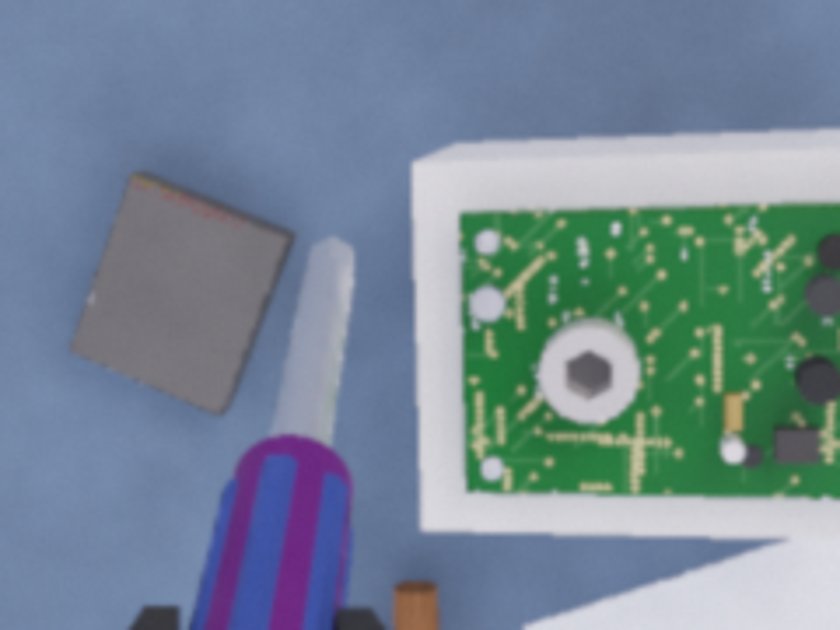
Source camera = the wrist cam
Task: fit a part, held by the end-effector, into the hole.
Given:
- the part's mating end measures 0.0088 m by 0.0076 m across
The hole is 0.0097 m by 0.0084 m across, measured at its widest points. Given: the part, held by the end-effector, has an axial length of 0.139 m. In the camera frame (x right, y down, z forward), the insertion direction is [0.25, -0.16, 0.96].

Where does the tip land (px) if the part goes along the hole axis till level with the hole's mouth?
(337, 254)
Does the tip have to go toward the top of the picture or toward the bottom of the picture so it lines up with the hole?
Down
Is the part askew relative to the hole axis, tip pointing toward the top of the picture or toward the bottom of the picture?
Up
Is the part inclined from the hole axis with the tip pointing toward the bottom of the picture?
No
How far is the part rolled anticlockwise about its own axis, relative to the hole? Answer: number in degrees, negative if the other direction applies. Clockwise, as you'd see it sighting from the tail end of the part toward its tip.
-5
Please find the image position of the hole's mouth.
(588, 375)
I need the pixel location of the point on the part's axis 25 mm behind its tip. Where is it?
(322, 317)
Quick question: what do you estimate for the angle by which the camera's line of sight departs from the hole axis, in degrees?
11
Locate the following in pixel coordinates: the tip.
(332, 257)
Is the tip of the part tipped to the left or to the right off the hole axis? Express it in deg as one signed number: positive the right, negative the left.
-6
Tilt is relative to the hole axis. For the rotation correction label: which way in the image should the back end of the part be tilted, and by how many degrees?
Left, 6°
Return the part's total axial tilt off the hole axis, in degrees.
19
